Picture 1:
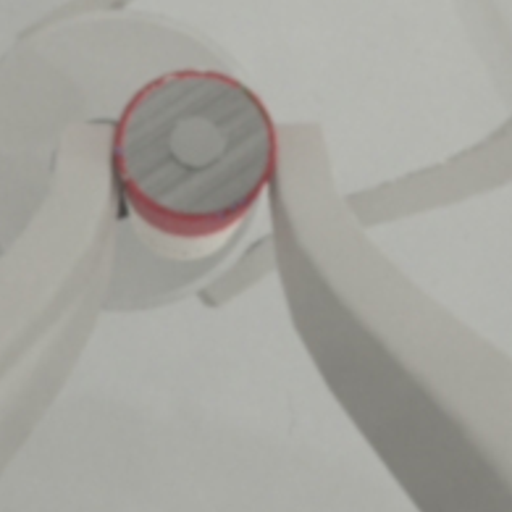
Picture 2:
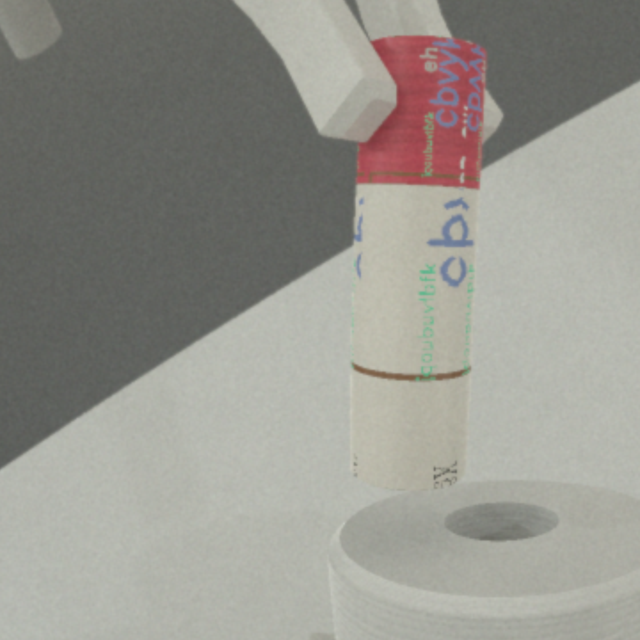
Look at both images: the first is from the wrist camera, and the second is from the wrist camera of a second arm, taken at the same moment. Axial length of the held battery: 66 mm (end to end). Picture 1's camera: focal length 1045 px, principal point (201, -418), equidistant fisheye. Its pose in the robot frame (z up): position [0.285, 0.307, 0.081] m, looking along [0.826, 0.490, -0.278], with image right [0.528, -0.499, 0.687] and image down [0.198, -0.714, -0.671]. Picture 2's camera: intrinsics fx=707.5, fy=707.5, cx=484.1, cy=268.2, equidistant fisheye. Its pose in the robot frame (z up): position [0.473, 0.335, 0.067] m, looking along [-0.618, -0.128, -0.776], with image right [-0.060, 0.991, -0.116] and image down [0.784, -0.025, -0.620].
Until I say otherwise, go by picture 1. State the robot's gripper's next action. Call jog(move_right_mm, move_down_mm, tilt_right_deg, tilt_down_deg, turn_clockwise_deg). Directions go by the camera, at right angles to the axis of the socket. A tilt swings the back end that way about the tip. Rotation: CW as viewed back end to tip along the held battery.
jog(-14.6, -7.2, -2, 6, 0)
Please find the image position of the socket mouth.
(104, 170)
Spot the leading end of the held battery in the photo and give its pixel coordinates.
(184, 209)
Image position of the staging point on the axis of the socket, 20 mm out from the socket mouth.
(94, 164)
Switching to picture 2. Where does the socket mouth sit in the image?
(501, 520)
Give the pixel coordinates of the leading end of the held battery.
(408, 470)
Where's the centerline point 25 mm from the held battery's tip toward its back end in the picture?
(412, 313)
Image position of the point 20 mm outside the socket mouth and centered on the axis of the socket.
(499, 406)
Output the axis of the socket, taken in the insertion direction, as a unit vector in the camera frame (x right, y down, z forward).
[0.02, 1.00, -0.01]
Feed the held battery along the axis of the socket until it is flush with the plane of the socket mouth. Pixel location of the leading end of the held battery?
(411, 536)
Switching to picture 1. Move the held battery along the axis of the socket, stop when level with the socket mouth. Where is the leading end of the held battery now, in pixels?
(184, 209)
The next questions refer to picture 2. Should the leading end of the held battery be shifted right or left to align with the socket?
Right
